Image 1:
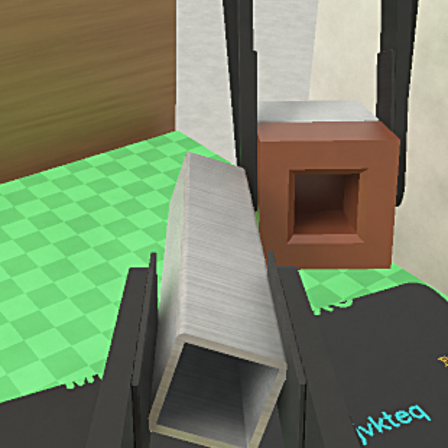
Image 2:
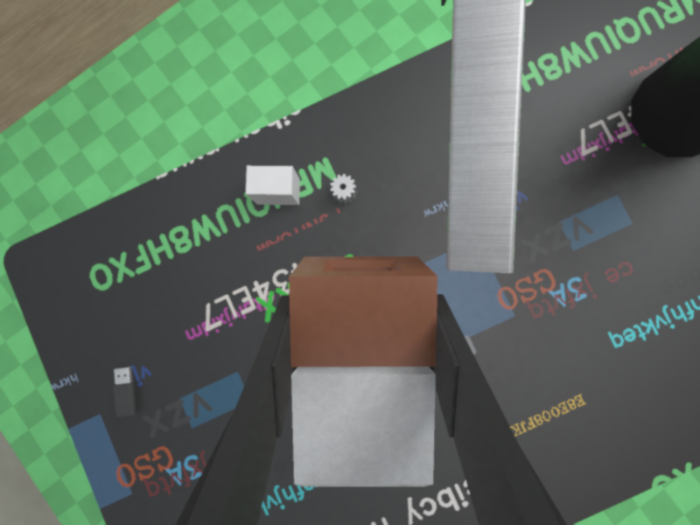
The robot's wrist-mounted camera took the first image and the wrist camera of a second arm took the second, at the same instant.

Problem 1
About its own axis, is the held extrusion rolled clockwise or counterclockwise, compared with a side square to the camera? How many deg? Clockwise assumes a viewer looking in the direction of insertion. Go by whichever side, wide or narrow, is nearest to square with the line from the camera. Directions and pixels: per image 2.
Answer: clockwise, 3°
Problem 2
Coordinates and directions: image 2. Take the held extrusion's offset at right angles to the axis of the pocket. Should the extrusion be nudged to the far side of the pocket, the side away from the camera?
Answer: Yes
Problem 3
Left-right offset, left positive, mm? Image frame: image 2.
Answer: -29.5 mm
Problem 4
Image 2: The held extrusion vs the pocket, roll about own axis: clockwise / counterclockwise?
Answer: clockwise
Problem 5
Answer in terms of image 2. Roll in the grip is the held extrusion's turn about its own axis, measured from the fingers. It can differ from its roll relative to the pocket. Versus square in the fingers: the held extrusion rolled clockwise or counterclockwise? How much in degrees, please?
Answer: clockwise, 18°
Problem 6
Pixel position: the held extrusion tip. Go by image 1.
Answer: (207, 188)
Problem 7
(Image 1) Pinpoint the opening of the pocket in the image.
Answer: (327, 206)
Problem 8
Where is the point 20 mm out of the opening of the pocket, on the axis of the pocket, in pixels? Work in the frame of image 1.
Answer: (342, 235)
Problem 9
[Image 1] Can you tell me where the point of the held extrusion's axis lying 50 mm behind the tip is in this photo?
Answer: (210, 270)
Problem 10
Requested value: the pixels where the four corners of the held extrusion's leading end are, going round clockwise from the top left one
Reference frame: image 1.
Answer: (186, 150), (246, 169), (226, 225), (168, 207)
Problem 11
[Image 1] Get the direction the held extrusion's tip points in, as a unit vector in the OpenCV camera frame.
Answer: [0.01, -0.31, 0.95]
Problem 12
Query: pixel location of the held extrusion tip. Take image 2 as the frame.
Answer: (480, 266)
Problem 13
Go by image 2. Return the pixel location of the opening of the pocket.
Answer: (361, 265)
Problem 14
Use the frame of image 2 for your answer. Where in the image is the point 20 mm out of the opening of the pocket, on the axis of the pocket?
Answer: (361, 186)
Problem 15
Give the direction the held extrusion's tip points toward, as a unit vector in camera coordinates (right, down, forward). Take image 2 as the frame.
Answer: [0.01, 0.99, 0.15]
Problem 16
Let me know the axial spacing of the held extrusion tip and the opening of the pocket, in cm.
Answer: 0.02 cm
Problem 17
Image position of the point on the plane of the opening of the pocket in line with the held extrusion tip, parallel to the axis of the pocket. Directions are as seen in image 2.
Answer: (480, 267)
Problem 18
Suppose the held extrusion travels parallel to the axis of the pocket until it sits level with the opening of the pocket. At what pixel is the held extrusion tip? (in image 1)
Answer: (207, 188)
